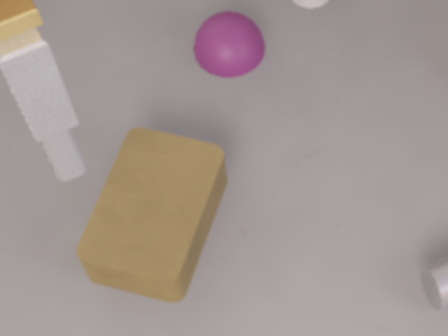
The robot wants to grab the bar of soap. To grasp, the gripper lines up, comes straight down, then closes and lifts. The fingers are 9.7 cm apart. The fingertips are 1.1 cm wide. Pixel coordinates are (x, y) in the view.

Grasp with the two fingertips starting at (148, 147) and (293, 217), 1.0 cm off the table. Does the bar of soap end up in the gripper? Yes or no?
No
